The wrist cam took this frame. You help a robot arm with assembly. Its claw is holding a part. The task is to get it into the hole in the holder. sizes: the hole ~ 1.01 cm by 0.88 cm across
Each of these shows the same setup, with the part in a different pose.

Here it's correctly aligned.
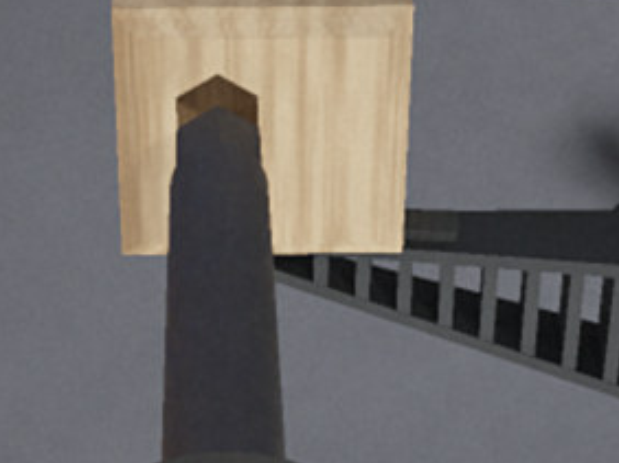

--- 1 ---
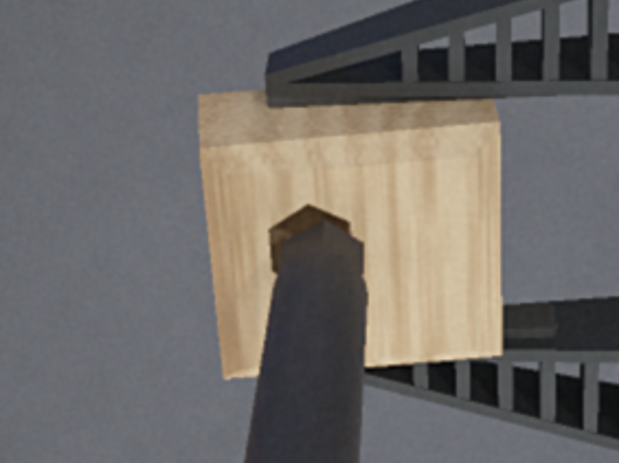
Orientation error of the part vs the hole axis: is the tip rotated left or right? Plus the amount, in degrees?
4° right
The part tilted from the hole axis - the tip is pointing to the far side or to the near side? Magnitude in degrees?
8° to the far side
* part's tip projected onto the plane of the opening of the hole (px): (323, 256)
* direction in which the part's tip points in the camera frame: [0.07, -0.52, 0.85]

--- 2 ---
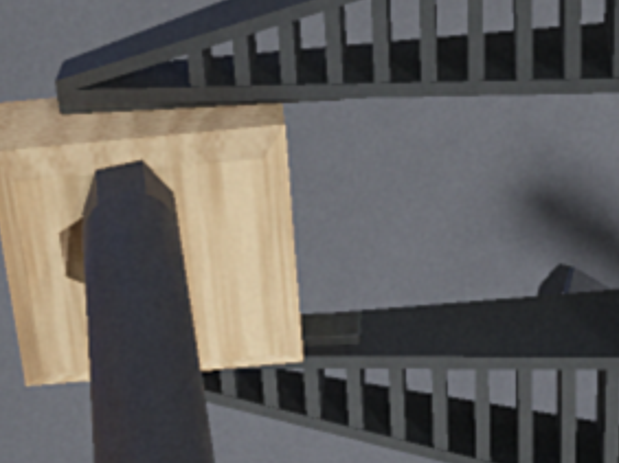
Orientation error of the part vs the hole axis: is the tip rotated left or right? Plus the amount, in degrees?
3° left
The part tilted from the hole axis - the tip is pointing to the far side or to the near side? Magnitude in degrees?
2° to the far side
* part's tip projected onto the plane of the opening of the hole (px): (127, 195)
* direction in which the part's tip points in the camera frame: [-0.08, -0.57, 0.82]

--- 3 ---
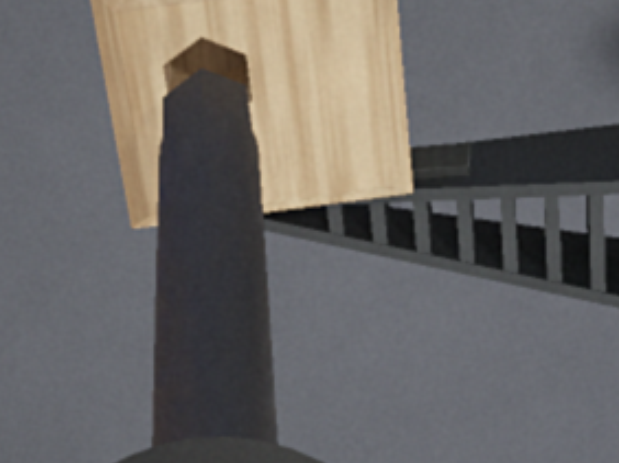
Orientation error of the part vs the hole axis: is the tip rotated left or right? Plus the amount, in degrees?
0°
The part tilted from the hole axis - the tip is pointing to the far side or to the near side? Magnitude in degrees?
0°
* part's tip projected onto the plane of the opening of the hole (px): (207, 82)
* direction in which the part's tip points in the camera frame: [-0.02, -0.63, 0.78]

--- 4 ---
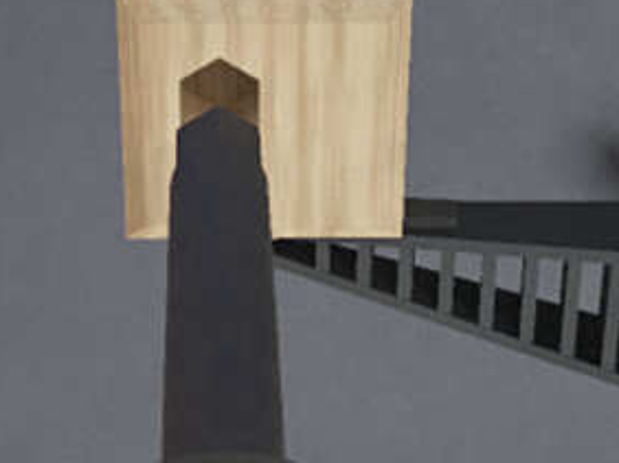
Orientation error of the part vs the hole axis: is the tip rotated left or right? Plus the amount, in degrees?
1° left
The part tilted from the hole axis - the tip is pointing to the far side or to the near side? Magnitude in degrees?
2° to the near side
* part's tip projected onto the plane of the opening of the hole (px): (220, 104)
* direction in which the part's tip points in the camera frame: [-0.01, -0.61, 0.80]

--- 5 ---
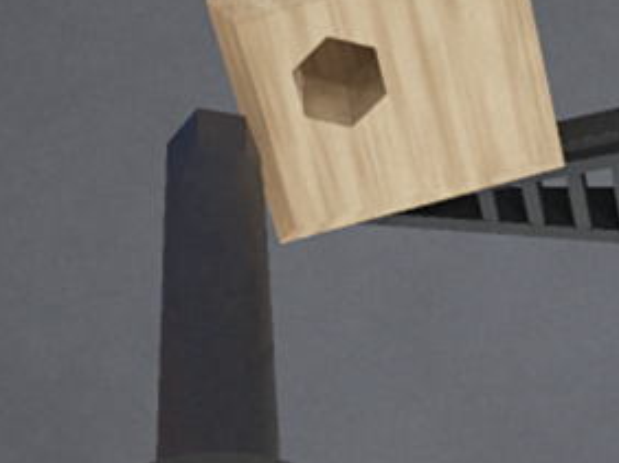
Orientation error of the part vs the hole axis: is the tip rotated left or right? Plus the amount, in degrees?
0°
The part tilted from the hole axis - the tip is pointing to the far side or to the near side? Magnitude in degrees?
0°
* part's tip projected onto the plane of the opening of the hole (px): (214, 141)
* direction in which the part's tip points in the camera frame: [-0.01, -0.61, 0.80]

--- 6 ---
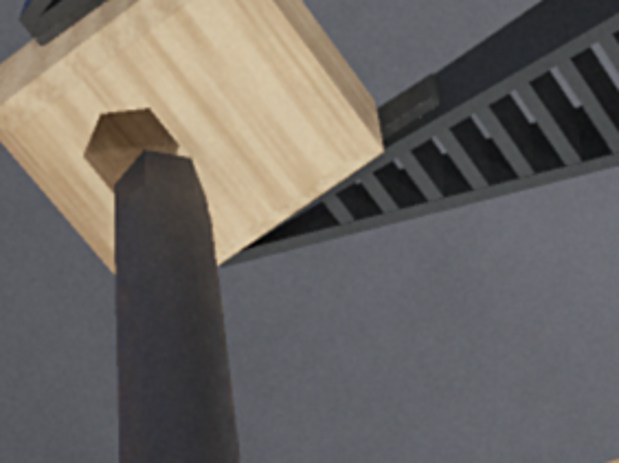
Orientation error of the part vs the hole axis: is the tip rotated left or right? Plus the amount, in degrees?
2° left
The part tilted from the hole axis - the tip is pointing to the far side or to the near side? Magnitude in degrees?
2° to the far side
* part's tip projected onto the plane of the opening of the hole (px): (160, 188)
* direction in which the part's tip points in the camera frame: [-0.06, -0.58, 0.82]

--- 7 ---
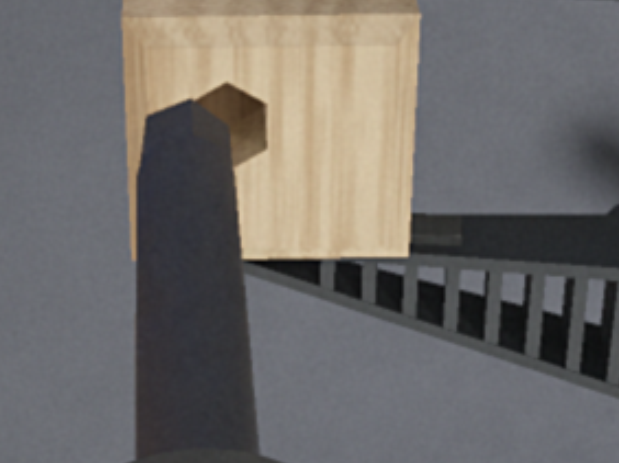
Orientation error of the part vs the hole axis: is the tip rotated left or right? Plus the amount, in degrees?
1° left
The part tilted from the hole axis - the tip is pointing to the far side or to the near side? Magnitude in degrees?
0°
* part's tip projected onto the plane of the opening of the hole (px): (184, 105)
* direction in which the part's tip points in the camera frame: [-0.04, -0.61, 0.79]
